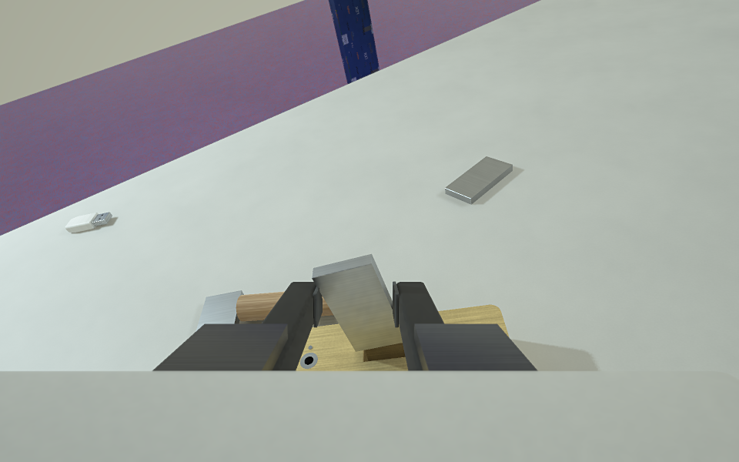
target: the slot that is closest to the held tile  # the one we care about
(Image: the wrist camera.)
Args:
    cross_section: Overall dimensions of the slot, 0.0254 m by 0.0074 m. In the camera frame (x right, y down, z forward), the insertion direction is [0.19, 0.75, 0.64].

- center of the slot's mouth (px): (391, 350)
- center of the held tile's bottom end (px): (380, 341)
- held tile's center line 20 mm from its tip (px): (366, 314)
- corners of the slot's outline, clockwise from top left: (363, 347), (419, 340), (420, 354), (363, 361)
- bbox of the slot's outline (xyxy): [363, 340, 420, 361]
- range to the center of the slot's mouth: 19.3 cm
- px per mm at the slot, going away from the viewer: 1.9
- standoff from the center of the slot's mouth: 5 mm
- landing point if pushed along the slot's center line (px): (382, 348)
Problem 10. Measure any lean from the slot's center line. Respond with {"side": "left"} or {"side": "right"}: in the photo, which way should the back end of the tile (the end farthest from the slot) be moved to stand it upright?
{"side": "right"}
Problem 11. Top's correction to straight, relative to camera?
2° toward the camera.
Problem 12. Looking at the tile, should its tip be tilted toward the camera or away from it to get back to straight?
away
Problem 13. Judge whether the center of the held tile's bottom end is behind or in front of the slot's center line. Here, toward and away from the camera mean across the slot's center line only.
behind
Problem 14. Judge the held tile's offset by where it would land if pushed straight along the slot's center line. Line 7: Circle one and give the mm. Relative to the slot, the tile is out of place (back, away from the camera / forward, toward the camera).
Back, away from the camera, 3 mm
